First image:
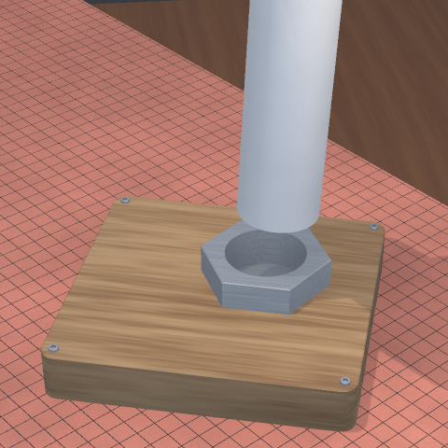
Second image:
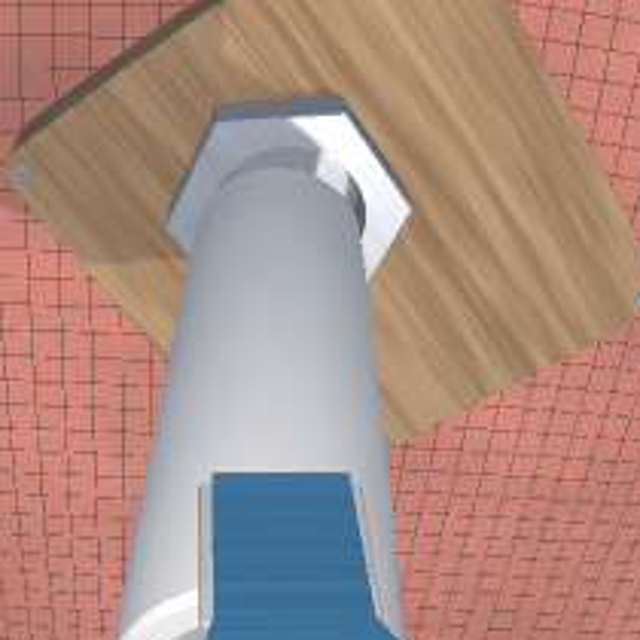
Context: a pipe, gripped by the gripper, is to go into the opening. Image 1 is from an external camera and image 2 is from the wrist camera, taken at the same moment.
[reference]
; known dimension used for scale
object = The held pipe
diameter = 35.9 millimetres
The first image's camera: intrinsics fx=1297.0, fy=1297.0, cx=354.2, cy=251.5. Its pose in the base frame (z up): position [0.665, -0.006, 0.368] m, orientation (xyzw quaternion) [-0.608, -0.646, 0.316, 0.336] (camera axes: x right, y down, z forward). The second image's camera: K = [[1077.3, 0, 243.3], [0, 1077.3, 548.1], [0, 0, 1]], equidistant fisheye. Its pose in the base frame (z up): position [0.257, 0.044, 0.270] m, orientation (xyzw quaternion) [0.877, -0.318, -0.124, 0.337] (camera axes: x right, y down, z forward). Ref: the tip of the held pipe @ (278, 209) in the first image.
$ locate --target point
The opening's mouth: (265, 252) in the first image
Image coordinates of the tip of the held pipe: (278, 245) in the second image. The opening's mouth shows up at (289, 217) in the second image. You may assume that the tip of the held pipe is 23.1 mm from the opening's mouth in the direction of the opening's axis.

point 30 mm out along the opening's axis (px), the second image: (293, 276)
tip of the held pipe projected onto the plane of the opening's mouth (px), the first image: (277, 253)

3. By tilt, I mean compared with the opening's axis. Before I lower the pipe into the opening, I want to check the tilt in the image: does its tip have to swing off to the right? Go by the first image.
Yes

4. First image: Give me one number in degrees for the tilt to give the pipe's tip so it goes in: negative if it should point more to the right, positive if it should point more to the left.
-3°
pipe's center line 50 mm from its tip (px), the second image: (273, 359)
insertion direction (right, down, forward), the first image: [-0.05, 0.82, 0.57]
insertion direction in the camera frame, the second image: [0.00, -0.67, 0.74]
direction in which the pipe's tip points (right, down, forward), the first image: [-0.10, 0.82, 0.57]
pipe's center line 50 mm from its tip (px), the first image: (286, 107)

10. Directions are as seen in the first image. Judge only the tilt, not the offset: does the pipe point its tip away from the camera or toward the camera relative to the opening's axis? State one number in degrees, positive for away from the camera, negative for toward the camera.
0
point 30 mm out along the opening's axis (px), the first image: (266, 195)

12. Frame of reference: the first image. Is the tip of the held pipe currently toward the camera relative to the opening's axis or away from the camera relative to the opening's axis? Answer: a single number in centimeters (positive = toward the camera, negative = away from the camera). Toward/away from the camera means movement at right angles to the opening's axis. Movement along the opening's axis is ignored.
0.05
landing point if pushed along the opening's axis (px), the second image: (275, 202)

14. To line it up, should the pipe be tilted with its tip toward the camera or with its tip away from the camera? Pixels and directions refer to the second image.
Tilt it 2° with its tip toward the camera.

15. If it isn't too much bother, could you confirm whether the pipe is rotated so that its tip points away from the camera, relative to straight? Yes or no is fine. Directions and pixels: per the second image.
Yes
